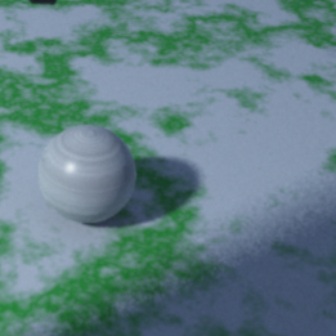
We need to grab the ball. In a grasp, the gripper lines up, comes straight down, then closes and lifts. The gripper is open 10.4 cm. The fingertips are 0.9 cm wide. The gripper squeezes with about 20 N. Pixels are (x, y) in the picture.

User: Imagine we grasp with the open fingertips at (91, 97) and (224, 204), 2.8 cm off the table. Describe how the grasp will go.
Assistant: The fingers miss it, and close on air.
